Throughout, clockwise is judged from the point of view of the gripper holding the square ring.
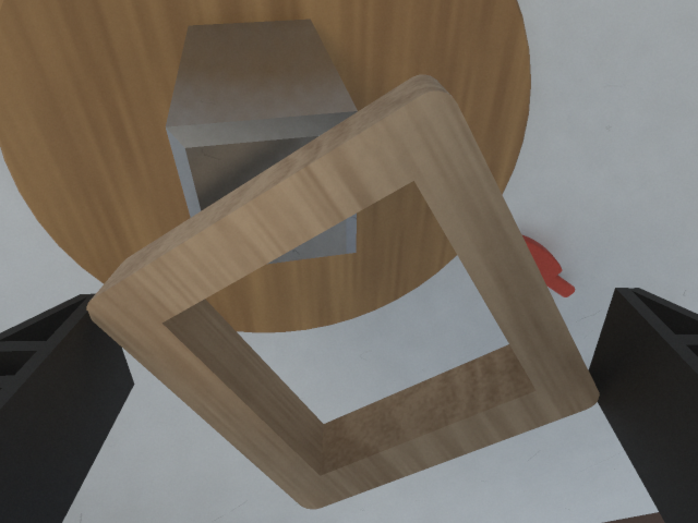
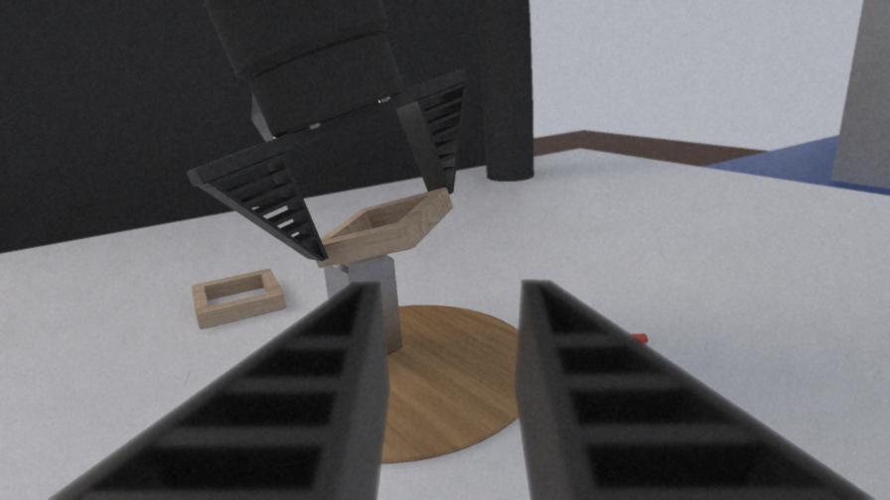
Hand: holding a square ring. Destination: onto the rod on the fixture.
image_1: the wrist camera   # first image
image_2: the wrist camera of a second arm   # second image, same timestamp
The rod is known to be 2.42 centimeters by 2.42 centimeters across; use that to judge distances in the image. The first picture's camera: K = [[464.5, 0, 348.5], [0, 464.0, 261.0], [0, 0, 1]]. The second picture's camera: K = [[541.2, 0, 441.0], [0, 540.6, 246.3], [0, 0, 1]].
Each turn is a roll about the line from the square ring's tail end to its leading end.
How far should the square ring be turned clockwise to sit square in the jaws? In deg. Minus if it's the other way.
31

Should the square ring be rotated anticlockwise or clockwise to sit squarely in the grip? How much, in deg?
clockwise, 31°
